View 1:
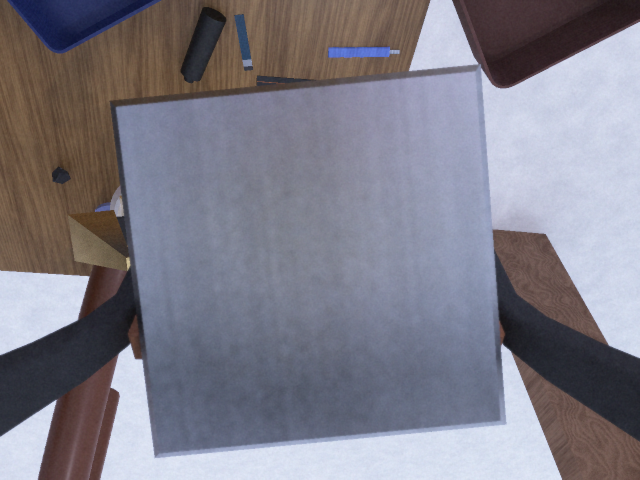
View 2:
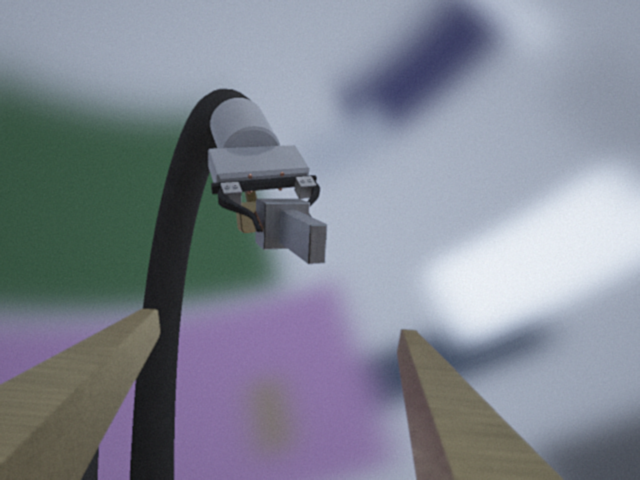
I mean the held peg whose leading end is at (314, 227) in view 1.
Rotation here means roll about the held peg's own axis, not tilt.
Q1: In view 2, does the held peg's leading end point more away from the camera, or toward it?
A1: toward
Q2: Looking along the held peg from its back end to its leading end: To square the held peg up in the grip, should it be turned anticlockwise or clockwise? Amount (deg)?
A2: clockwise, 6 deg
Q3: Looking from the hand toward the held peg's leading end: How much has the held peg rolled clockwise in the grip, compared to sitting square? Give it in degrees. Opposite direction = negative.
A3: -6
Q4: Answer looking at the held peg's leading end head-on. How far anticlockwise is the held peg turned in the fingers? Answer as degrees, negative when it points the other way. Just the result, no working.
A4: -6
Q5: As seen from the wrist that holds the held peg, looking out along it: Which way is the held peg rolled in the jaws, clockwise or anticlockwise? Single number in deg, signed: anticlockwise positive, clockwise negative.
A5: 6
